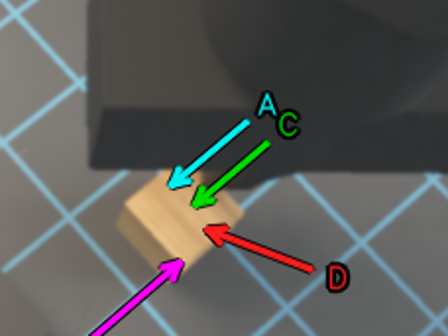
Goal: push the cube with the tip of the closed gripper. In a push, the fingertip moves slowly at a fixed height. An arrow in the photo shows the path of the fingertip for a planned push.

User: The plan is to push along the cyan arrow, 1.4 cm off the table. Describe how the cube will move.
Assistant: It slides, and turns counterclockwise by about 45° (seen from above).
